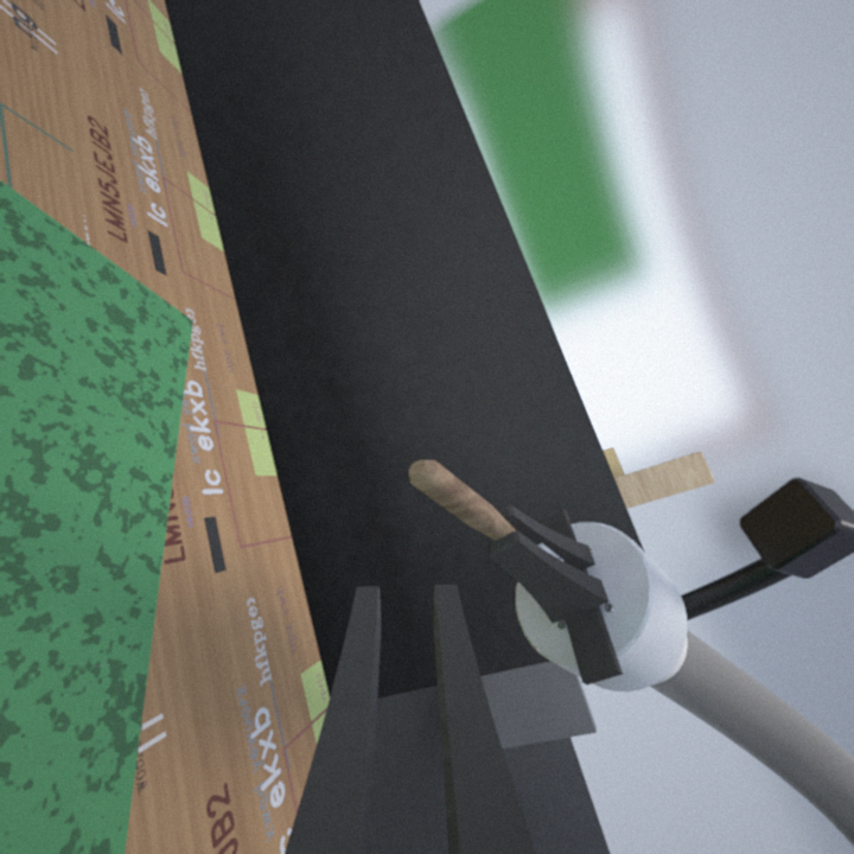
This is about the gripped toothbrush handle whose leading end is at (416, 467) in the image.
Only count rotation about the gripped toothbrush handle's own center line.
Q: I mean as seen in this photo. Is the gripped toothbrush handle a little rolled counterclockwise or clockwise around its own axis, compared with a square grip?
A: Clockwise

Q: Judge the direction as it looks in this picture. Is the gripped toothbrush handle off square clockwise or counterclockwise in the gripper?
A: Clockwise

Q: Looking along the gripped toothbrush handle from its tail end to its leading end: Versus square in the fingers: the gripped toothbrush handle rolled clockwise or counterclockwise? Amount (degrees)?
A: 19° counterclockwise

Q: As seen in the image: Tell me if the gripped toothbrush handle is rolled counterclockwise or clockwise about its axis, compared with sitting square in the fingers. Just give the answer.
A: Clockwise
